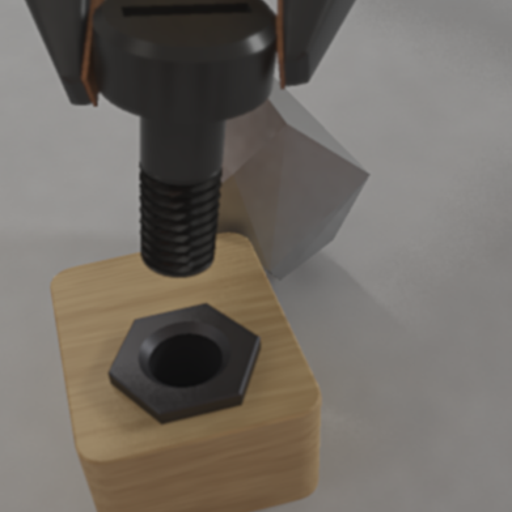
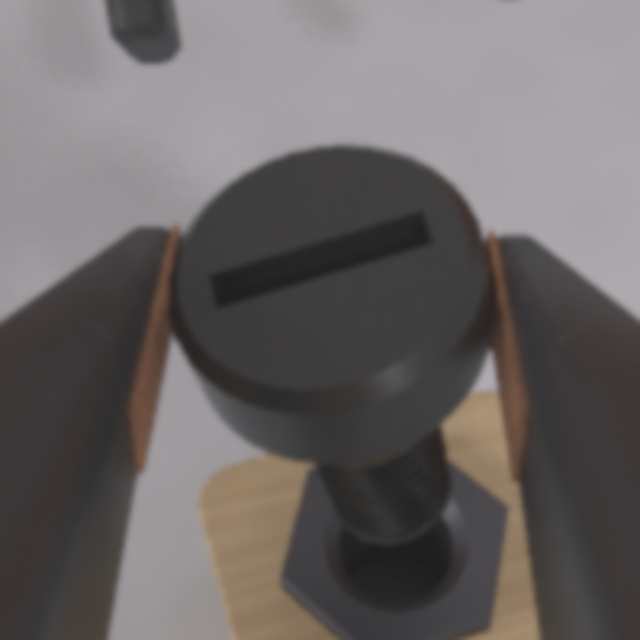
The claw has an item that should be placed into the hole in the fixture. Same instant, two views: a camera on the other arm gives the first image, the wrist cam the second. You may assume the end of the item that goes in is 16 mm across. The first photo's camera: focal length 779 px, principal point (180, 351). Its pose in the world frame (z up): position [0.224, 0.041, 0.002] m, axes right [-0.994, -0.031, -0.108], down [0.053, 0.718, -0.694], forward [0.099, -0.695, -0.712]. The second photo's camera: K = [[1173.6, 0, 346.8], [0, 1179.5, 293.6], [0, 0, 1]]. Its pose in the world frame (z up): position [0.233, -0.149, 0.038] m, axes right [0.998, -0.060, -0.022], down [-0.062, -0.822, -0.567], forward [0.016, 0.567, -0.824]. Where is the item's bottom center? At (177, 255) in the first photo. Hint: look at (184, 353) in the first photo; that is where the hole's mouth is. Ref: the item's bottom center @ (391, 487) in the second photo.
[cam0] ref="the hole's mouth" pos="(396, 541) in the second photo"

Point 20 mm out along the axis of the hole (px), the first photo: (174, 287)
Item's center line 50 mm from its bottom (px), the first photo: (186, 11)
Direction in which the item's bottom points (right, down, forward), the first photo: [-0.03, 0.70, 0.72]
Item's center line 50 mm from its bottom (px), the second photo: (321, 261)
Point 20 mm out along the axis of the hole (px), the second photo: (398, 481)
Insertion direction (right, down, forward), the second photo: [0.02, 0.57, 0.82]
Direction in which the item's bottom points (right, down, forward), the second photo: [0.16, 0.55, 0.82]
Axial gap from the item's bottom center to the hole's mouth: 25.6 mm
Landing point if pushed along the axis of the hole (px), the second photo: (390, 564)
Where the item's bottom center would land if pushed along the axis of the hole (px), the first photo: (190, 342)
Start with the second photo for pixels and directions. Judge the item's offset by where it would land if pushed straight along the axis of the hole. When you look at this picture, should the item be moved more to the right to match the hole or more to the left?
right
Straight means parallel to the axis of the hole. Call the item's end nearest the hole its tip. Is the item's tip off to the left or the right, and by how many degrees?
The right, 7.9°
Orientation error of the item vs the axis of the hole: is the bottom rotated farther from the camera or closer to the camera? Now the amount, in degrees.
Farther, 1.0 deg
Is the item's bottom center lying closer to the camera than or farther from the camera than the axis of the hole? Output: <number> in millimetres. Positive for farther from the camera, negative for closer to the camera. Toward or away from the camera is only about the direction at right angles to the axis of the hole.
-3.6
